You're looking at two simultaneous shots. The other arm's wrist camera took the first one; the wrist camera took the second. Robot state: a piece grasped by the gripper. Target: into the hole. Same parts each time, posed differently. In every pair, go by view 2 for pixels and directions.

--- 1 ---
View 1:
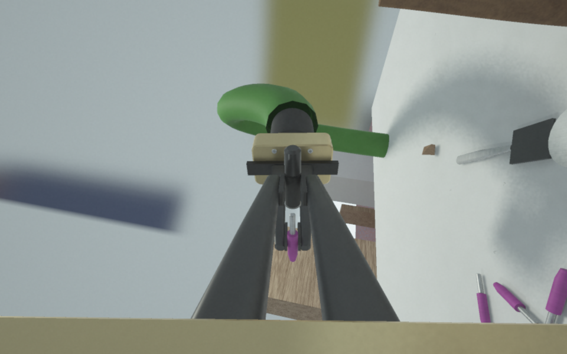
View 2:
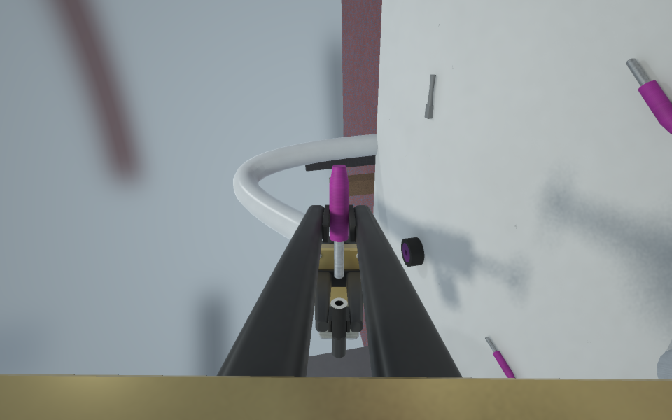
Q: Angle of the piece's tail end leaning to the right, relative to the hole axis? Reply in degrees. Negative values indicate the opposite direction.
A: 0
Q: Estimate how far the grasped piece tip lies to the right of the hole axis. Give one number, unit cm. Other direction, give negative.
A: -0.02
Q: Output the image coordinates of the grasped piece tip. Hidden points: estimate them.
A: [338, 277]

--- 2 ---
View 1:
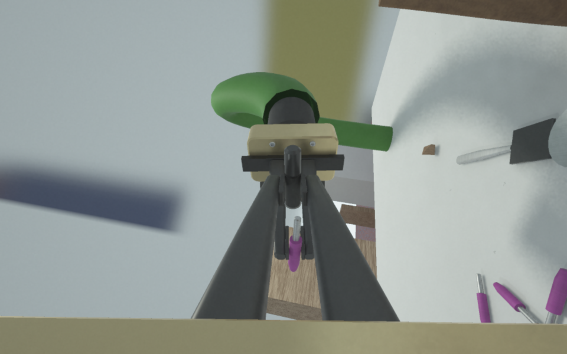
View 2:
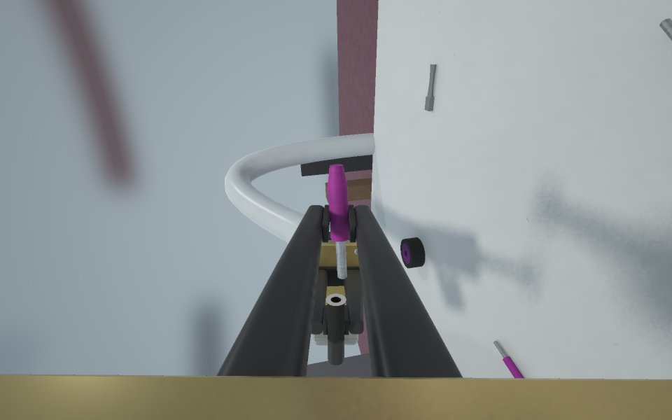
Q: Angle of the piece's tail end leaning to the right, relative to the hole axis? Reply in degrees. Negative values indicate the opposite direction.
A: -3
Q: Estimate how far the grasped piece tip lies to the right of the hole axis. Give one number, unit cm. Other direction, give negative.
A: +0.27
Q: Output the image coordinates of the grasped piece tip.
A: [342, 277]

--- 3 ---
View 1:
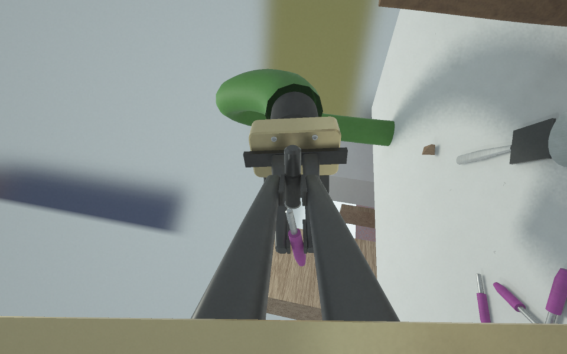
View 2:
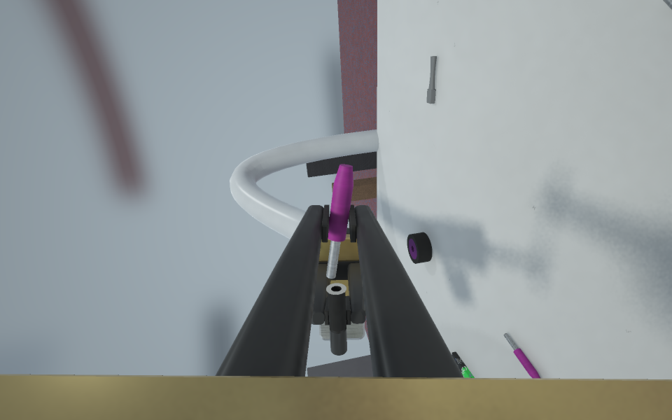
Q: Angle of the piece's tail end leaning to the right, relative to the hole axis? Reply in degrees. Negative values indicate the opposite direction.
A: +9
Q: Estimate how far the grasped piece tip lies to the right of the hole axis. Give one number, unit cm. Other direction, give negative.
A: -0.21
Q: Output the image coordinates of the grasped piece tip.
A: [330, 277]

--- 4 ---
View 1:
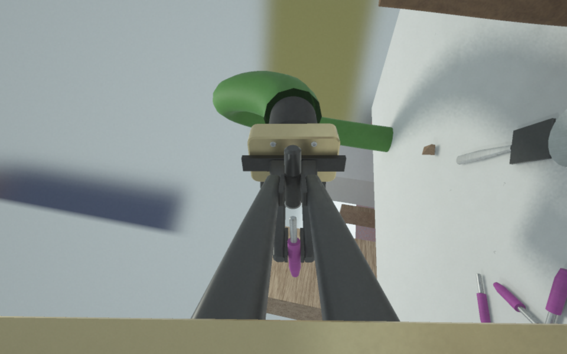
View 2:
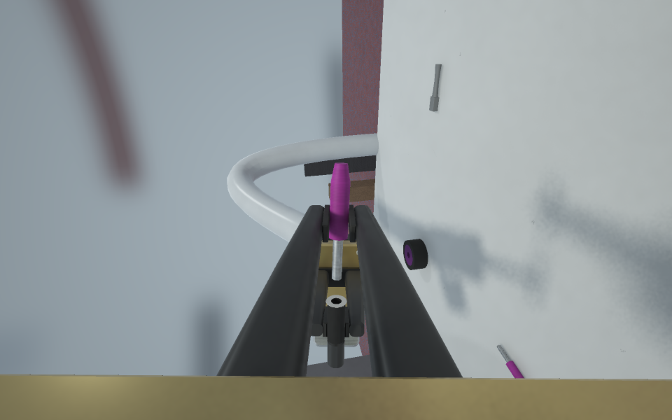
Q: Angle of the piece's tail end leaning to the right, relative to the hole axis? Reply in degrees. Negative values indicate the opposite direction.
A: +2
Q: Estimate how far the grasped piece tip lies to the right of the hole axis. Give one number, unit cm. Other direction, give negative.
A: 0.00
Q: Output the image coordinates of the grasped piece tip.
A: [336, 279]

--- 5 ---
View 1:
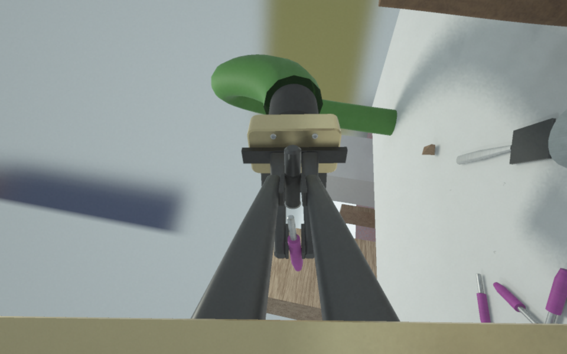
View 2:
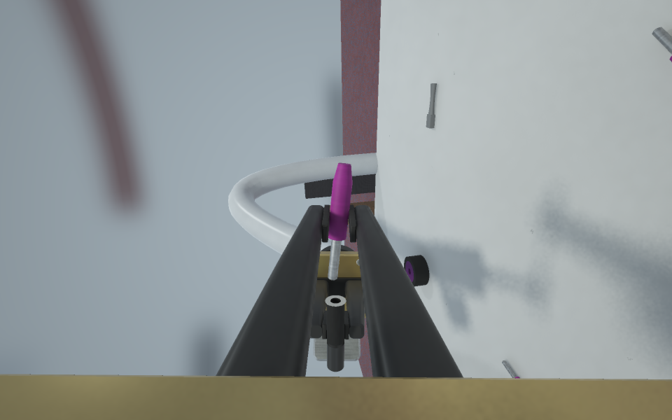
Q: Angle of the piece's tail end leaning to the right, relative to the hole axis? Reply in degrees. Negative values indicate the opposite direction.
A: +6
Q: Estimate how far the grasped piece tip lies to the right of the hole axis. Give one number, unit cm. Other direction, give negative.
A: -0.13
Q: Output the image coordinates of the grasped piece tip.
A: [332, 278]

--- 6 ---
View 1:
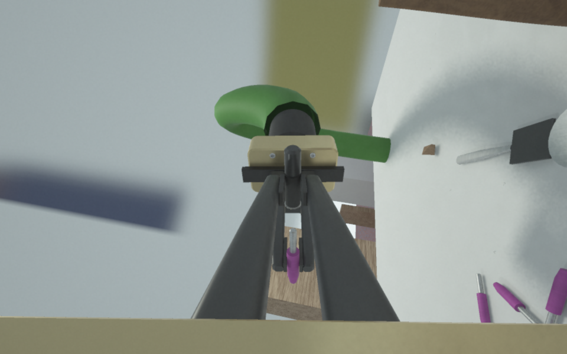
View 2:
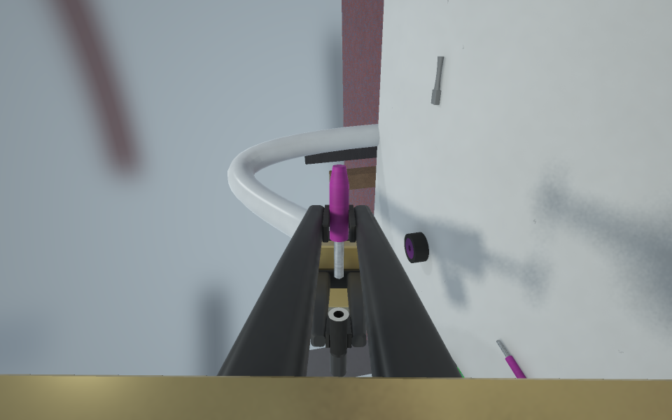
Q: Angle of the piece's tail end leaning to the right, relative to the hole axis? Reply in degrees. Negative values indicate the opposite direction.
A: 0
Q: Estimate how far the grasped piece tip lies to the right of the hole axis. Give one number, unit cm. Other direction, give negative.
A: 0.00
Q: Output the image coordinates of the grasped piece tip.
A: [338, 277]
